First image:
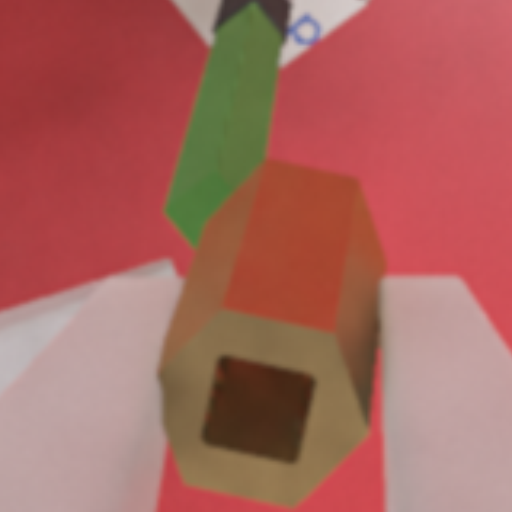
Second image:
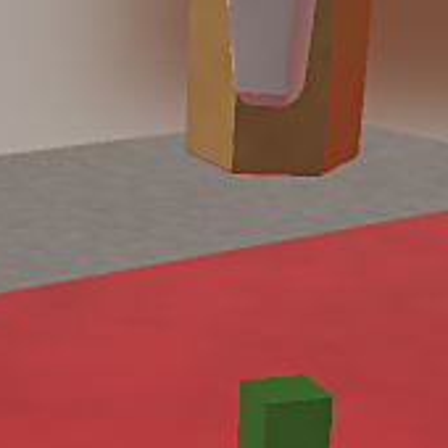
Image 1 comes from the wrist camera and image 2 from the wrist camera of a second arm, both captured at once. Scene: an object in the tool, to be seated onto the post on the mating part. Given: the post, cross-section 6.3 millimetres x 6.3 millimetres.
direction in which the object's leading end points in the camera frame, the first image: [0.06, -0.24, 0.97]

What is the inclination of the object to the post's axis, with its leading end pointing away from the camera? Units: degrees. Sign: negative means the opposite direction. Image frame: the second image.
+4

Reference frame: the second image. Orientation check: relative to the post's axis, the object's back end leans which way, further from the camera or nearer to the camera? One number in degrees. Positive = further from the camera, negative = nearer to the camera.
-4
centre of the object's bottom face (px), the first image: (297, 240)
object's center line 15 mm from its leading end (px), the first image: (279, 316)
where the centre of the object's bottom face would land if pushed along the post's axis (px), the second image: (261, 354)
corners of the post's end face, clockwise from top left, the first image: (161, 209), (216, 169), (258, 222), (204, 262)
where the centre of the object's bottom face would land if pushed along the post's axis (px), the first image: (302, 170)
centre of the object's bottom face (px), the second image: (271, 155)
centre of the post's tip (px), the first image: (210, 216)

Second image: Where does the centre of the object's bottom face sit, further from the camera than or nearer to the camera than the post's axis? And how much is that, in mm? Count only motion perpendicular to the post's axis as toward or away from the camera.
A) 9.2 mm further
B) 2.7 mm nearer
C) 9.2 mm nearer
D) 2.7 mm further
A

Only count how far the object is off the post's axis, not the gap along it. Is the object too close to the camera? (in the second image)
No.
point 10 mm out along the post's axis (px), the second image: (292, 274)
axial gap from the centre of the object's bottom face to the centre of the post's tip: 18.0 mm
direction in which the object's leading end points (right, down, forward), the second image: [-0.04, 0.88, 0.46]
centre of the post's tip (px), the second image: (286, 388)
